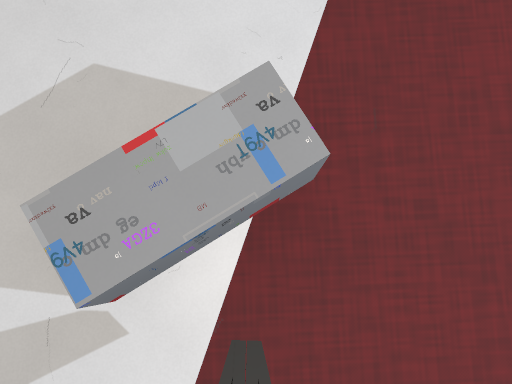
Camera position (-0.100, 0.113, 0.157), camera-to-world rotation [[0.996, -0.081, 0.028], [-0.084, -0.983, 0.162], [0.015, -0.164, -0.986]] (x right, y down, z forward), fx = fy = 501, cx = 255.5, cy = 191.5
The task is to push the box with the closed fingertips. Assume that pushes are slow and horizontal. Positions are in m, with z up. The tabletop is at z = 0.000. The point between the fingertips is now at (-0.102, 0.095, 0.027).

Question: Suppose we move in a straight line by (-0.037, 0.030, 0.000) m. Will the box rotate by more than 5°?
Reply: Yes.

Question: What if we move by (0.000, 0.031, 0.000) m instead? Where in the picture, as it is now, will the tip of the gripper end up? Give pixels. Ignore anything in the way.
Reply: (236, 228)
